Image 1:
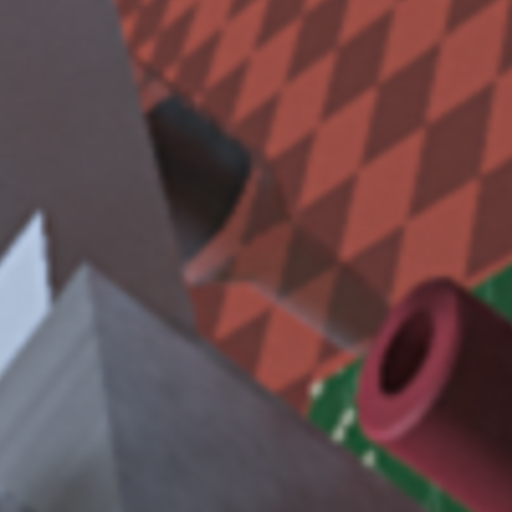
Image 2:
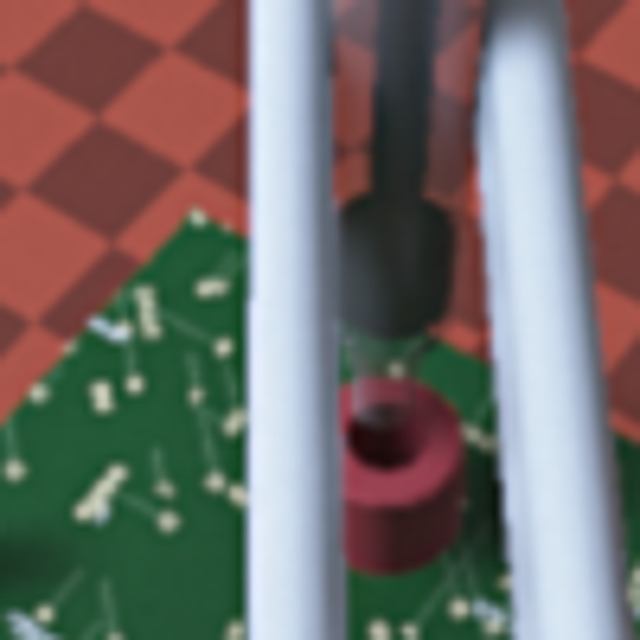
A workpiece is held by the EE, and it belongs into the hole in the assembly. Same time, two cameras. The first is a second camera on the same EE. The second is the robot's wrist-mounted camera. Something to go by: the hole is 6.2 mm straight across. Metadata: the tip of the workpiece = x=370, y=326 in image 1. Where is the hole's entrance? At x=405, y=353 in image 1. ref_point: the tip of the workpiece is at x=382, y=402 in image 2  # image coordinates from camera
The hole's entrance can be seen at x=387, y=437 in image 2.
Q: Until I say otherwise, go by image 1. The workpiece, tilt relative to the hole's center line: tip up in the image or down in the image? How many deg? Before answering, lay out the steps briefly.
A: Tip at x=370, y=326
10 mm back along its center line: x=253, y=236
If it were straight, that would be at x=250, y=241
The difference has a component of 5.2 px up in the image
At about 15.3 px/mm, that's 5.2 / 15.3 = 0.3 mm
Its tail end leans asin(0.3 / 10) = 2° that way, so its tip points down in the image
So: down, 2 degrees
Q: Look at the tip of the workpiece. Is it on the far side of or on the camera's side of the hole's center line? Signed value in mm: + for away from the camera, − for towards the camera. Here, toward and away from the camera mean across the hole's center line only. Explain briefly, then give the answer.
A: Image 1: tip at x=370, y=326, hole at x=405, y=353
Image 2: tip at x=382, y=402, hole at x=387, y=437
Let g be the gap along the axis, d the offset away from image 1's camera, and s the offset downward in image 1
s ≈ -0.1 mm
In image 1 it looks 2.8 mm out along the axis: 0.91 g + 0.43 d = 2.8
In image 2 it looks 2.5 mm out along the axis: 0.56 g + 0.79 d - 0.26 s = 2.5
Solving: g = 2.4 mm, d = 1.4 mm
So: 1.4
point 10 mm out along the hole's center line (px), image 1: x=285, y=267
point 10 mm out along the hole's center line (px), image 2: x=387, y=357
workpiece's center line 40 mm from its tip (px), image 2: x=407, y=28
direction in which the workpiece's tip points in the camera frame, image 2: [0.00, 0.66, 0.75]
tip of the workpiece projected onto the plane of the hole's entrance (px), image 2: x=382, y=421
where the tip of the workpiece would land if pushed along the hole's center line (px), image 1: x=398, y=346
